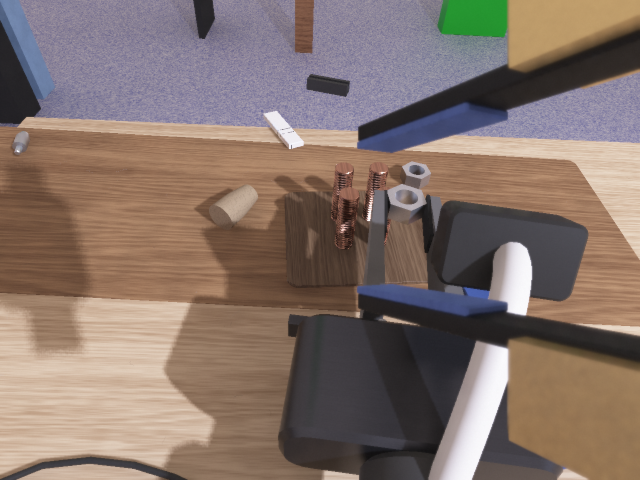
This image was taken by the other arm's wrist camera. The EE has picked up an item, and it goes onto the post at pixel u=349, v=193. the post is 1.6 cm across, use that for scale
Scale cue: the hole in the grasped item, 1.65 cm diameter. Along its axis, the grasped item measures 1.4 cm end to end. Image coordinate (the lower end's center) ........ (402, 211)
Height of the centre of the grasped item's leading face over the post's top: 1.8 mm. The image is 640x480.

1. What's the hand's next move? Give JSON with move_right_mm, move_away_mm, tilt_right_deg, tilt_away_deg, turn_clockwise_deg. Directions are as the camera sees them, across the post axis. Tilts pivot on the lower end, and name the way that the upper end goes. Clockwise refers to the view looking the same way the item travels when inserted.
{"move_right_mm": -41.0, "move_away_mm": 12.6, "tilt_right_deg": 0, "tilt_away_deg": -1, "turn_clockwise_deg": 0}
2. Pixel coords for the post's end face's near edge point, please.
(348, 199)
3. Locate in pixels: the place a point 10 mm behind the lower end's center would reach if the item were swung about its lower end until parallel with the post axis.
(405, 200)
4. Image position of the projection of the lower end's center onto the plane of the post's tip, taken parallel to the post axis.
(402, 213)
